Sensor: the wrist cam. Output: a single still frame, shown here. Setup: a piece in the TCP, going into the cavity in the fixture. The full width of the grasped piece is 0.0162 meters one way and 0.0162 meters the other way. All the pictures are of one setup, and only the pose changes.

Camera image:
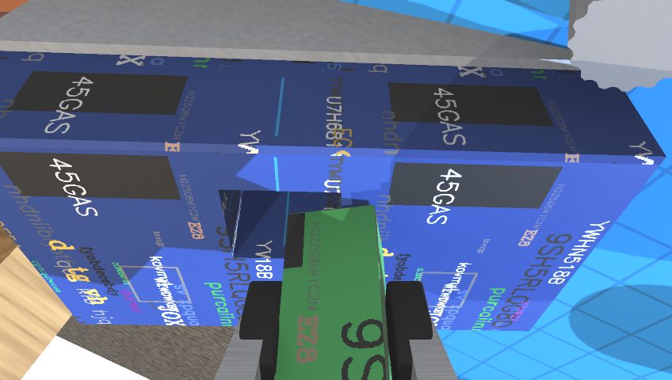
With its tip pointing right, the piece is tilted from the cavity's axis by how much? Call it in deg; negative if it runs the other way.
0
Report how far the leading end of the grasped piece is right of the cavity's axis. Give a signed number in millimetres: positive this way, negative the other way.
11
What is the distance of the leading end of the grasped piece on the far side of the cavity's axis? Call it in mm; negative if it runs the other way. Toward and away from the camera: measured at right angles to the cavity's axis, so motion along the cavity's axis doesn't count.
0
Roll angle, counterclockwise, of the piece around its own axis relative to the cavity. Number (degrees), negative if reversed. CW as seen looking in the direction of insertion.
12
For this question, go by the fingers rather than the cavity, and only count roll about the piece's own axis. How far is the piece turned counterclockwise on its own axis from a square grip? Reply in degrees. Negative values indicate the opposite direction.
10
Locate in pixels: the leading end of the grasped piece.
(338, 231)
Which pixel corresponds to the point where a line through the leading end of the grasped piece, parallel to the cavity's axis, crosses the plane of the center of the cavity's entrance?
(338, 231)
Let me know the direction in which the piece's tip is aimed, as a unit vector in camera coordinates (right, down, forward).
[0.00, -0.75, 0.66]

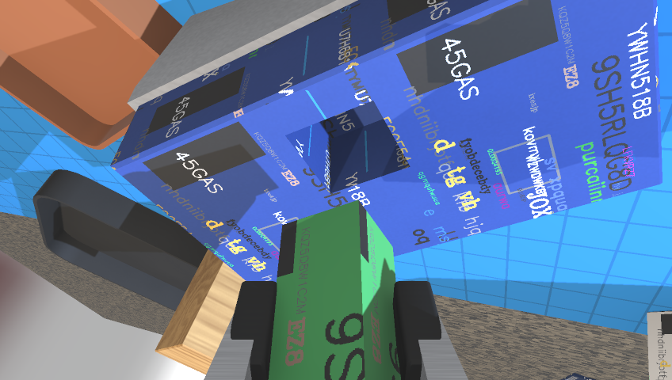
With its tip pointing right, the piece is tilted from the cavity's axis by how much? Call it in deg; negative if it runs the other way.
-1
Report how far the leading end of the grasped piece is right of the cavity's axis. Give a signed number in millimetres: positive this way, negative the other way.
-2
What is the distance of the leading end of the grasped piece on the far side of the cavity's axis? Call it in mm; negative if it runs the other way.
-1
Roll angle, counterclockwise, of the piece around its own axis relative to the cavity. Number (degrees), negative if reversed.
0
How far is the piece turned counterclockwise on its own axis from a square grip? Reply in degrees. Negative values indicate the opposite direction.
27
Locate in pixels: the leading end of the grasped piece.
(339, 232)
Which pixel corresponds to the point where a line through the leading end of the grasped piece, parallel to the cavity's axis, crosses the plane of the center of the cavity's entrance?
(340, 147)
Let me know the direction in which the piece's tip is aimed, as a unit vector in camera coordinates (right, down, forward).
[0.01, -0.74, 0.68]

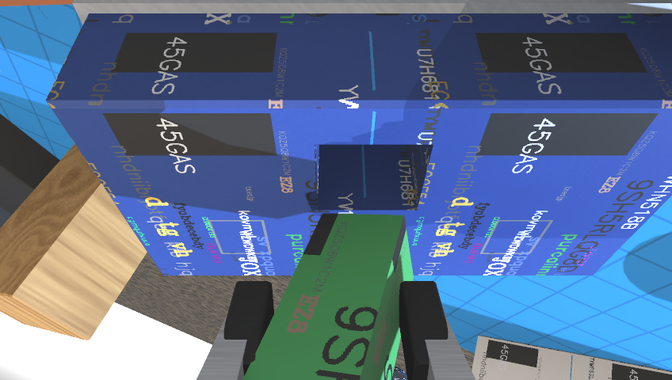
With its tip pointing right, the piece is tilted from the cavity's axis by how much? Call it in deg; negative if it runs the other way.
15
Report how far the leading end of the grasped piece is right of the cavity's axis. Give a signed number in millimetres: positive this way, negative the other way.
-1
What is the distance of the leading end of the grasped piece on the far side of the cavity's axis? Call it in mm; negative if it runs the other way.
6
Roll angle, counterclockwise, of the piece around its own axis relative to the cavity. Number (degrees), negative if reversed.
14
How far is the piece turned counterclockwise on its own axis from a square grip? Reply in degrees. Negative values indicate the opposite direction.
12
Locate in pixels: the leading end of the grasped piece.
(369, 242)
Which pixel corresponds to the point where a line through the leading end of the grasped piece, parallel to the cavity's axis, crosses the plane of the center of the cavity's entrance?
(367, 198)
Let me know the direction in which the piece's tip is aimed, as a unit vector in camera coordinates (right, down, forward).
[0.28, -0.59, 0.76]

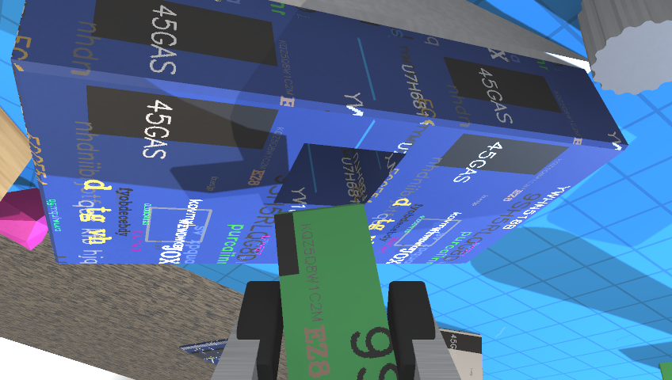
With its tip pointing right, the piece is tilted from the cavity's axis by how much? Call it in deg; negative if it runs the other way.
1
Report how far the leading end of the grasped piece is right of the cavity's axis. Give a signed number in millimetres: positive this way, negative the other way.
-5
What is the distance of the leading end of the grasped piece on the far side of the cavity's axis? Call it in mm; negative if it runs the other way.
-3
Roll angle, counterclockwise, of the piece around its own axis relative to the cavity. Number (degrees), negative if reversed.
21
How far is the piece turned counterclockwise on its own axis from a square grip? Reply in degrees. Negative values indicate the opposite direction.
-1
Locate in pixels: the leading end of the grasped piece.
(319, 226)
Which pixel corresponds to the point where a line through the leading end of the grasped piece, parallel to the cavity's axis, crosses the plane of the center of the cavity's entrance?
(311, 175)
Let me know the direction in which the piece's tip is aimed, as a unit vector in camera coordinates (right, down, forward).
[-0.14, -0.84, 0.53]

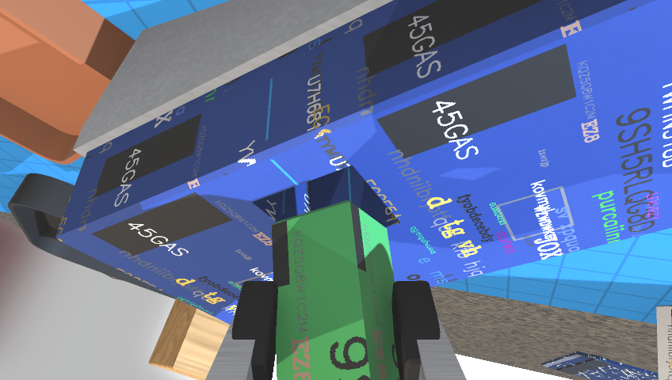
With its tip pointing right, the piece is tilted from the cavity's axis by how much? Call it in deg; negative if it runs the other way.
-4
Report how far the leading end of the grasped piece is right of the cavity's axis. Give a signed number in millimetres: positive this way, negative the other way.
0
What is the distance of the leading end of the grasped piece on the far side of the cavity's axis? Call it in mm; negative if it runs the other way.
-3
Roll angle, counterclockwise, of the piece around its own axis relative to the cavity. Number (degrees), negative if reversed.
0
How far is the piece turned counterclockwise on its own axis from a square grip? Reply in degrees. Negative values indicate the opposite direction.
28
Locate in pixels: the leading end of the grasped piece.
(330, 223)
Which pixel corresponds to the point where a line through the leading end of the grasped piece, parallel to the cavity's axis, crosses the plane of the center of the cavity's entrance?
(330, 203)
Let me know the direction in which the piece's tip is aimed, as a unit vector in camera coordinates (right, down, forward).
[-0.09, -0.89, 0.44]
